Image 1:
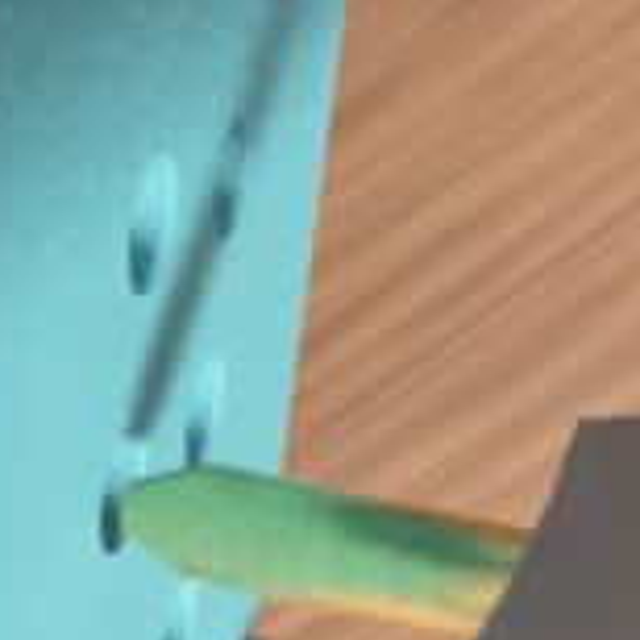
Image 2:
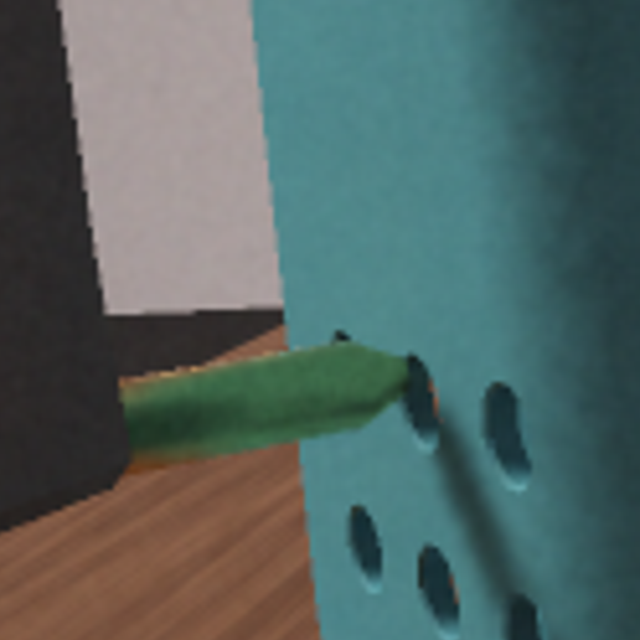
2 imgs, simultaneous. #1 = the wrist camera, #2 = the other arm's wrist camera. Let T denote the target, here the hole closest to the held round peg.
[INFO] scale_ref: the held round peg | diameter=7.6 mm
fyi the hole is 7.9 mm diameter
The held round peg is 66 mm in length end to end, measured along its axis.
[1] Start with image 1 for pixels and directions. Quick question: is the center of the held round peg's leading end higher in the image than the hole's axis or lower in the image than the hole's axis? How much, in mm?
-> 1 mm lower
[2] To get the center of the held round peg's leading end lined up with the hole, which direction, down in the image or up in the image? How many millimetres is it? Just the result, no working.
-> 1 mm up
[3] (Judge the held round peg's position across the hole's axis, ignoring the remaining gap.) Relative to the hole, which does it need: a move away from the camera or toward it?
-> away
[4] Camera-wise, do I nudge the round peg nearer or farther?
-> farther
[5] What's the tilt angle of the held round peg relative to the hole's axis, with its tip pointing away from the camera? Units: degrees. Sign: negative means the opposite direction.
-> 1
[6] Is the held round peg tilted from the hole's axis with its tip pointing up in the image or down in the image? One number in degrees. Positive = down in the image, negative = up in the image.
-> 1
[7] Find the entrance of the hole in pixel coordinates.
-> (124, 488)
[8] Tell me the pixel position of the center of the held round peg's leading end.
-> (129, 506)
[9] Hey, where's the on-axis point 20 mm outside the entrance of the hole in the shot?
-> (427, 559)
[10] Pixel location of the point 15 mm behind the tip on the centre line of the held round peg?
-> (360, 556)
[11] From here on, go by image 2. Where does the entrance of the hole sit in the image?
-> (418, 402)
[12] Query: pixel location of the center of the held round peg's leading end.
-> (401, 375)
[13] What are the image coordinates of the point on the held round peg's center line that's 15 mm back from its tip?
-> (236, 406)
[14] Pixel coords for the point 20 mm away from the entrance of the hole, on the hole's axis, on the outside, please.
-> (195, 449)
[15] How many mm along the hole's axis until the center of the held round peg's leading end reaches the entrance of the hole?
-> 1 mm
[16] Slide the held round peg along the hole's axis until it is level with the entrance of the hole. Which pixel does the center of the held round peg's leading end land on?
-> (415, 372)
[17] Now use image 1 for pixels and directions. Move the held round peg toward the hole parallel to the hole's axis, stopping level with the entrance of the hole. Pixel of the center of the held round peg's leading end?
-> (109, 501)
